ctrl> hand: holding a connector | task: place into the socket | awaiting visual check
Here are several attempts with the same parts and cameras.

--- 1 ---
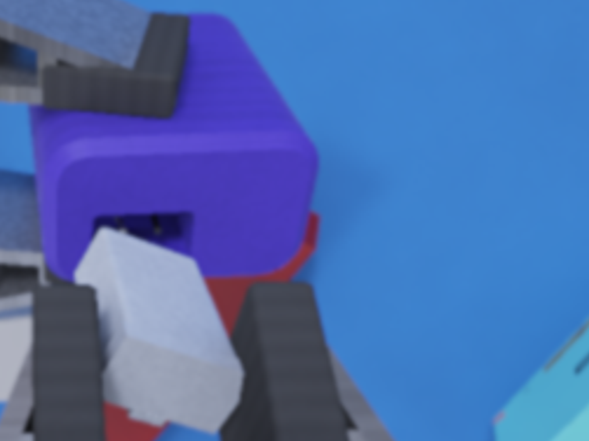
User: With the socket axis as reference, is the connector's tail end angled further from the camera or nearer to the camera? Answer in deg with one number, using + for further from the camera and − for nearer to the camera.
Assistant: -3

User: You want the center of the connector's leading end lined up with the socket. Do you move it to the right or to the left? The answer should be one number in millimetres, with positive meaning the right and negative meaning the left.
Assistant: 1.6

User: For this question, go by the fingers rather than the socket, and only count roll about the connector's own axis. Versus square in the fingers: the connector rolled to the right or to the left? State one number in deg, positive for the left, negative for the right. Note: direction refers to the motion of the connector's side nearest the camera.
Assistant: -25

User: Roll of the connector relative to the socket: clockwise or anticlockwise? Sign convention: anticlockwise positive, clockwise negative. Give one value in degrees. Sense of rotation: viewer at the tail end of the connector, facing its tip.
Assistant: -25

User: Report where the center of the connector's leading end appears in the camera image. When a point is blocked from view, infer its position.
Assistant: x=134, y=267

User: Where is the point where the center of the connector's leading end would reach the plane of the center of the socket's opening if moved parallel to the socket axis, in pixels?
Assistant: x=121, y=216

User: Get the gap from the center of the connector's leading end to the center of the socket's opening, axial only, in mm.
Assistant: 9.8 mm

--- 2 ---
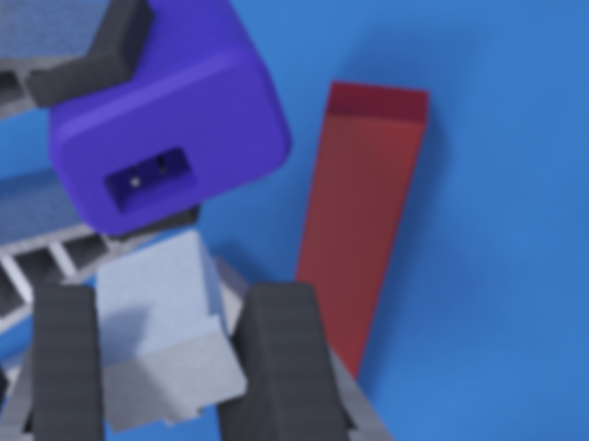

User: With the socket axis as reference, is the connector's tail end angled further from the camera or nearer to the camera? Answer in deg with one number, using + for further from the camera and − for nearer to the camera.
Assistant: -6

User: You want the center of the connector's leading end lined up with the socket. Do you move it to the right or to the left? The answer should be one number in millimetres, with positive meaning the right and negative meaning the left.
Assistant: 1.2

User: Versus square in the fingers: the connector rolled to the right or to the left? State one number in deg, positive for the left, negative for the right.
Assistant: 26

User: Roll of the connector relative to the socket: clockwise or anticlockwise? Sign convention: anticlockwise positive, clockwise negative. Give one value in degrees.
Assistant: 1

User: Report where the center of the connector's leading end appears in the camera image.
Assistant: x=157, y=272

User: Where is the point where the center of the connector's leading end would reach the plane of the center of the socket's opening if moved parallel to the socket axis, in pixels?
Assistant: x=132, y=139

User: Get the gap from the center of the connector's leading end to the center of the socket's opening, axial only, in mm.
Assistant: 30.5 mm
